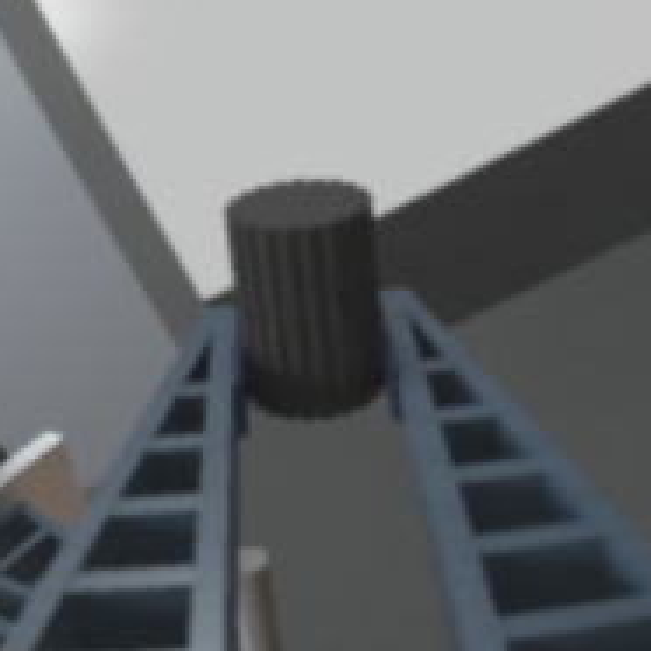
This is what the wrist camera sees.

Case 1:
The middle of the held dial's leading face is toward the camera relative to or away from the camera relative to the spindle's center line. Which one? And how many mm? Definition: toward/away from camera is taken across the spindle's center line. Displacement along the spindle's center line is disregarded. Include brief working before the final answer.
Leading end at (316, 386), spindle at (248, 559)
Gap along the axis ≈ 28.7 mm
Pushed straight on, it lands at (335, 563)
Its miss has a component of 14.7 px toward the camera
Scale that way ≈ 4.7 px/mm
Offset = 14.7 / 4.7 = 3.1 mm
So: 3.1 mm toward

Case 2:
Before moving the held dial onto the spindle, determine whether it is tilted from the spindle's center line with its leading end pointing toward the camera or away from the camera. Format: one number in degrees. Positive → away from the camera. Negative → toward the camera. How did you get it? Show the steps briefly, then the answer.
Leading end at (316, 386)
20 mm back along its center line: (301, 234)
If it were straight, that would be at (301, 237)
The difference has a component of 3.7 px away from the camera
At about 3.62 px/mm, that's 3.7 / 3.62 = 1.0 mm
Its back end leans asin(1.0 / 20) = 3° that way, so its leading end points toward the camera
So: -3

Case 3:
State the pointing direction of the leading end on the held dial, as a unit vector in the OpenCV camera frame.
[0.08, 0.95, 0.30]
